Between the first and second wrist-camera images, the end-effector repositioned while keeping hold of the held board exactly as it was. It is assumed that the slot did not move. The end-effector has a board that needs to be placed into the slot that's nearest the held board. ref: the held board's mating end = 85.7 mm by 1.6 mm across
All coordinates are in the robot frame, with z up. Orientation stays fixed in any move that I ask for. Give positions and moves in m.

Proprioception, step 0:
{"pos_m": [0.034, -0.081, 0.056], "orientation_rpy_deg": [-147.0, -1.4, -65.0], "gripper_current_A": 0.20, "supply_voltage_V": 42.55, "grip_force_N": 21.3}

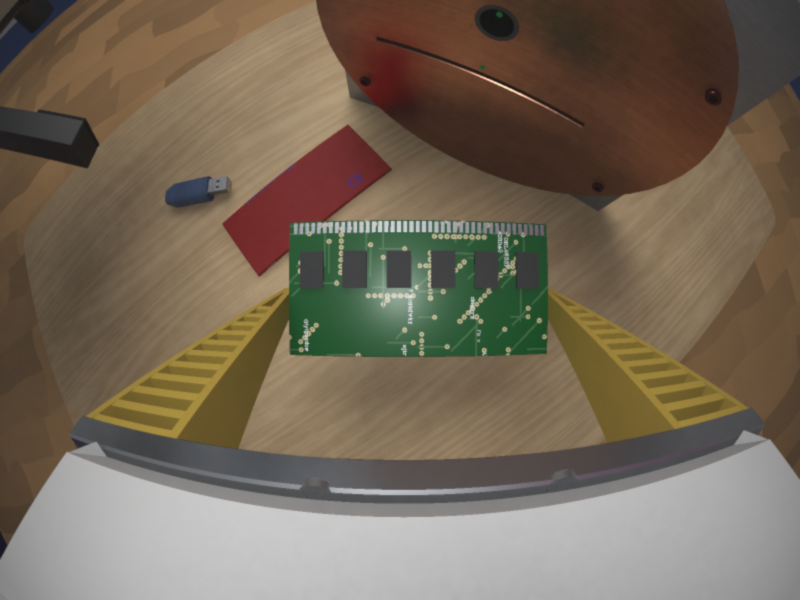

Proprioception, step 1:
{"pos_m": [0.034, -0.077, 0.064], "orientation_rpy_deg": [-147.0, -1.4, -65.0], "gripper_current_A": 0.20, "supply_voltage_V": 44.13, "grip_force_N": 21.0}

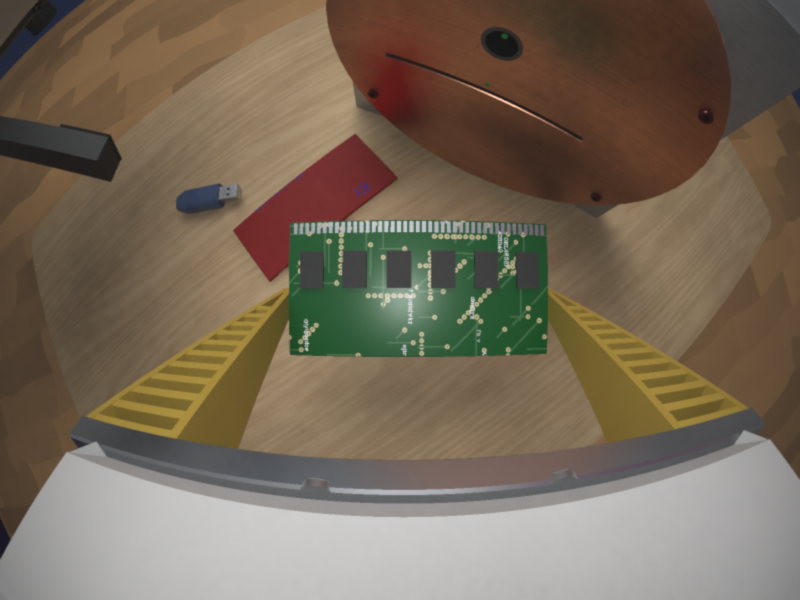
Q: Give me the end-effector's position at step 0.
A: [0.034, -0.081, 0.056]
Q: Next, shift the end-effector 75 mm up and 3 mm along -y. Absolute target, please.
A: [0.034, -0.080, 0.139]
